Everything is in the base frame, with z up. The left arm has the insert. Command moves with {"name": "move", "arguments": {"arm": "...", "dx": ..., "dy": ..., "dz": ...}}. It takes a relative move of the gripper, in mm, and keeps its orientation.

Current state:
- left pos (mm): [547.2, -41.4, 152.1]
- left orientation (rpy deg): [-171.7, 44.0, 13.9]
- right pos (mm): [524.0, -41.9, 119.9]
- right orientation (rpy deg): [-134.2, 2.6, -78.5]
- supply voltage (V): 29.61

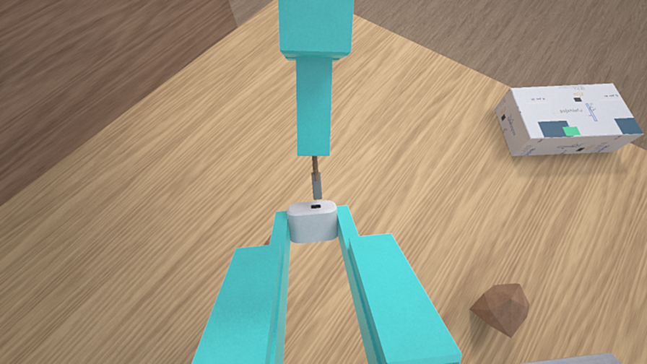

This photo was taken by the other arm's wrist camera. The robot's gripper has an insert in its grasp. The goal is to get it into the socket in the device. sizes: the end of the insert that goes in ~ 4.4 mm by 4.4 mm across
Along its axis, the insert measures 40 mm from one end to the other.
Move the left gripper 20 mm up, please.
{"name": "move", "arguments": {"arm": "left", "dx": 0.0, "dy": 0.0, "dz": 20.0}}
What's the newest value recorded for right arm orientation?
[-134.2, 2.6, -78.5]
